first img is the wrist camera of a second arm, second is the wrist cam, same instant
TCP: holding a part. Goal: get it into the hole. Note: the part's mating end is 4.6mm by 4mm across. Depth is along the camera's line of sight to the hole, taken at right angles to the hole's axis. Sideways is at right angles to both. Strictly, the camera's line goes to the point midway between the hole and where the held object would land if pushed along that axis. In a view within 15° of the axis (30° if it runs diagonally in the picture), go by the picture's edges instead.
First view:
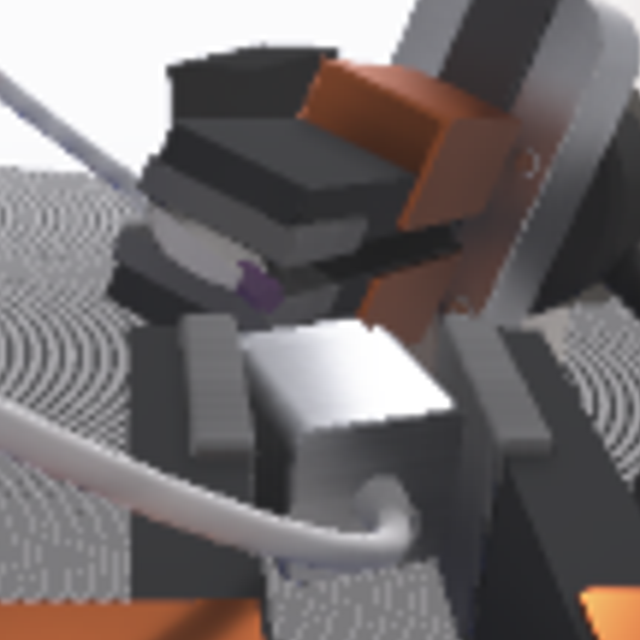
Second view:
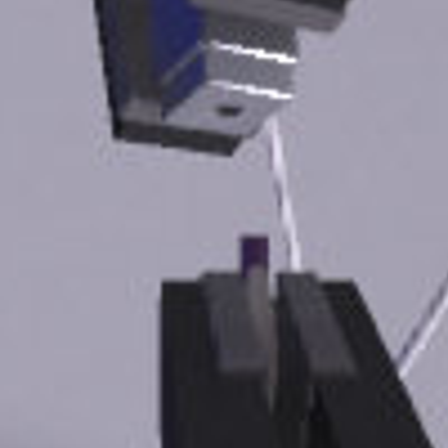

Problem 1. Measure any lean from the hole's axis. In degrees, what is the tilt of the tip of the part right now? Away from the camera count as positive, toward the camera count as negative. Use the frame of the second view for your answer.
-11°
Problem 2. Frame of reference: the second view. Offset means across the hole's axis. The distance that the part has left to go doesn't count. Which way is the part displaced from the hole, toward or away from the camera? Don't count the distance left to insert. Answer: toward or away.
toward
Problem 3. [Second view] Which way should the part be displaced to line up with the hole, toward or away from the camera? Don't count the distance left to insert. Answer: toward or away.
away
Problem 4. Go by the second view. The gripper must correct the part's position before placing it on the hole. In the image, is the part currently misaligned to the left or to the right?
To the right
